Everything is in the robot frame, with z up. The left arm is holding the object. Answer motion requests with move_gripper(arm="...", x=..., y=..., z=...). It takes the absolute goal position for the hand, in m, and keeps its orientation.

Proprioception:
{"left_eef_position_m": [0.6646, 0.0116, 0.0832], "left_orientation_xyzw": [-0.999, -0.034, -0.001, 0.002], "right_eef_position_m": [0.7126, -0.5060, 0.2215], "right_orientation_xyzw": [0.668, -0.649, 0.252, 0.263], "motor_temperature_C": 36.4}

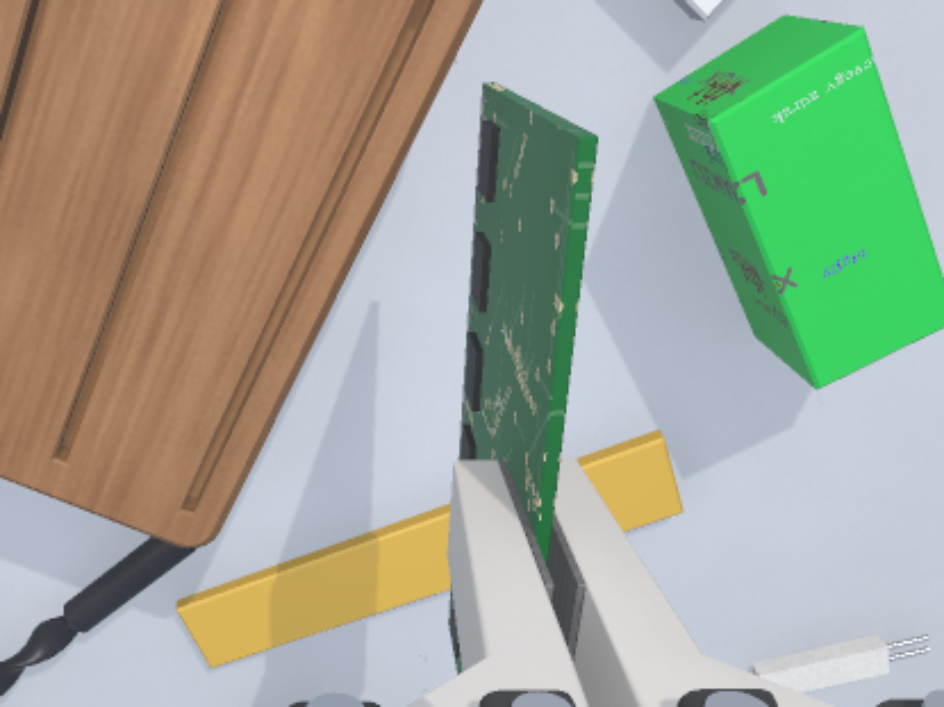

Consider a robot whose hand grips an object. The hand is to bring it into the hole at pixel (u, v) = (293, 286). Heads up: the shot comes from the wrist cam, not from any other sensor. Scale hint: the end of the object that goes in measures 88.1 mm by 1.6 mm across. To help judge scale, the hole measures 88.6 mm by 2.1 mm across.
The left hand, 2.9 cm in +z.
move_gripper(arm="left", x=0.6646, y=0.0116, z=0.1122)
